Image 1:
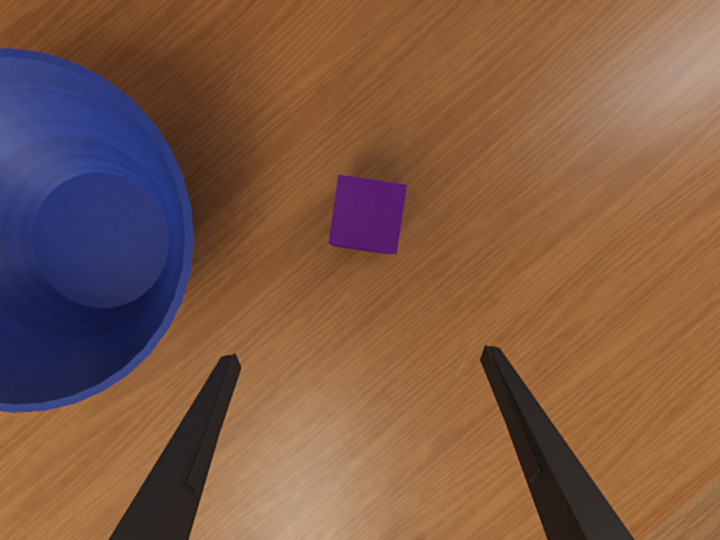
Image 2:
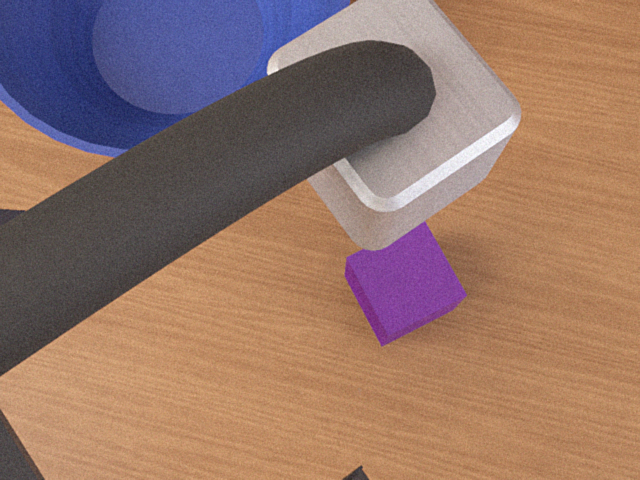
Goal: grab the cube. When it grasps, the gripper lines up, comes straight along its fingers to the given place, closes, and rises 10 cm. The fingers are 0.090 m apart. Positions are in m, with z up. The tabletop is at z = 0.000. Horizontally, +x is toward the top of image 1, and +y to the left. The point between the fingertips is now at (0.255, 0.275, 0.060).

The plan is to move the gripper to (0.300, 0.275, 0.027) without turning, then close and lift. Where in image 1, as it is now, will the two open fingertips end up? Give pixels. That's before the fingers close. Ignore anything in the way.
(264, 242) and (454, 236)

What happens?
It's held firmly, and lifts cleanly.
